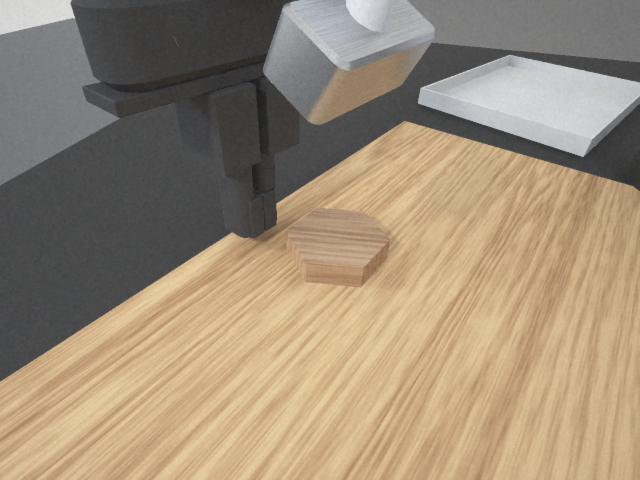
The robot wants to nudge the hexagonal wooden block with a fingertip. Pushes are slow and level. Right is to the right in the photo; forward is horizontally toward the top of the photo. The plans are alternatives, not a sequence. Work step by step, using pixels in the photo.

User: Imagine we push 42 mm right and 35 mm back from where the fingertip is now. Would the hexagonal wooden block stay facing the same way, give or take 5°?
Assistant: Center of mass: [337, 244]
Path: [251, 223] to [323, 265]
Looking along the push, its line passes 20 mm right of the center of mass.
Pushing on the right turns it counterclockwise.
Answer: No.

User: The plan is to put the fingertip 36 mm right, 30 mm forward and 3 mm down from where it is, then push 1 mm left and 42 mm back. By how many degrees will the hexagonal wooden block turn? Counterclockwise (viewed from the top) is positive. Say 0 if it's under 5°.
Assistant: Center of mass: [337, 244]
Path: [312, 202] to [310, 241]
Looking along the push, its line passes 15 mm right of the center of mass.
Pushing on the right turns it counterclockwise.
Answer: 37

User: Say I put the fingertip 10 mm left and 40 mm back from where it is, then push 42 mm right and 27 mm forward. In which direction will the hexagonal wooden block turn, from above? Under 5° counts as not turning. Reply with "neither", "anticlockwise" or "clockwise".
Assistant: Center of mass: [337, 244]
Path: [220, 268] to [304, 238]
Looking along the push, its line passes 13 mm left of the center of mass.
Pushing on the left turns it clockwise.
Answer: clockwise

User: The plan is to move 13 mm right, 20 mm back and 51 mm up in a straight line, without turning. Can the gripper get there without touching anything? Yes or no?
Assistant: Path of the gripper's tip: [251, 223] to [265, 162]
Height above the table: 8 mm to 59 mm
Nothing is in the way.
Answer: Yes

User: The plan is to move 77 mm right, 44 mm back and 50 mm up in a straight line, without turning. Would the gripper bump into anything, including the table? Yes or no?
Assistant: Path of the gripper's tip: [251, 223] to [407, 196]
Height above the table: 8 mm to 58 mm
Nothing is in the way.
Answer: No

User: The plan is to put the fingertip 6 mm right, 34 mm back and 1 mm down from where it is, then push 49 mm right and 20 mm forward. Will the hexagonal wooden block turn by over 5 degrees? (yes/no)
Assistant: Center of mass: [337, 244]
Path: [254, 264] to [345, 242]
The line of the push goes through the center of mass.
That leaves almost no lever to turn it.
Answer: no

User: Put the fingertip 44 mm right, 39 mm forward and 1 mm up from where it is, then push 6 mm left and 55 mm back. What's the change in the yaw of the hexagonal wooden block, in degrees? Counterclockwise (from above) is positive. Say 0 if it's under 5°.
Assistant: Center of mass: [337, 244]
Path: [325, 190] to [316, 241]
Looking along the push, its line passes 12 mm right of the center of mass.
Pushing on the right turns it counterclockwise.
Answer: 44

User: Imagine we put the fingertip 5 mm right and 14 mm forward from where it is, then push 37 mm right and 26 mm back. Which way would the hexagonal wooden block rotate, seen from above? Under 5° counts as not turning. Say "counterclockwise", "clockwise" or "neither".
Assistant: Center of mass: [337, 244]
Path: [263, 210] to [322, 238]
Looking along the push, its line passes 1 mm right of the center of mass.
That leaves almost no lever to turn it.
Answer: neither
